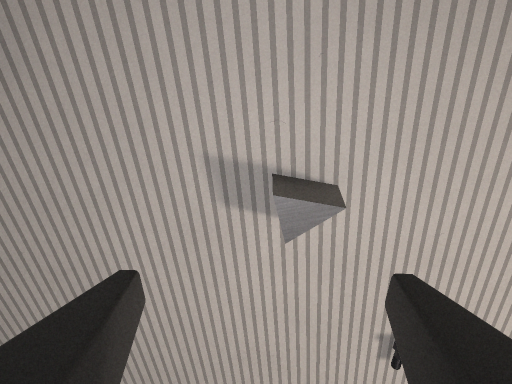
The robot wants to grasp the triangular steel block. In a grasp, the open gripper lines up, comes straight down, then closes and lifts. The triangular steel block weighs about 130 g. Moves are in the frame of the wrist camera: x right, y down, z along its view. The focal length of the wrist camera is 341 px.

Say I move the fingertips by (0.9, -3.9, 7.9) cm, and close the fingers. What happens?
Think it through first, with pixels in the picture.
Open fingertips: (202, 181) and (350, 182)
Their height above the table: 1.1 cm
Way in: clear.
The fingers overlap it by 1.5 cm from their tips.
Width at the pads: 4.1 cm
Once gripped, the pads press on it head-on.
Weight: about 130 g
Center of mass: (299, 204), 1.0 cm horizontally from the middle of where it's gripped
The pads can hold that.
Answer: It's held firmly, and lifts cleanly.
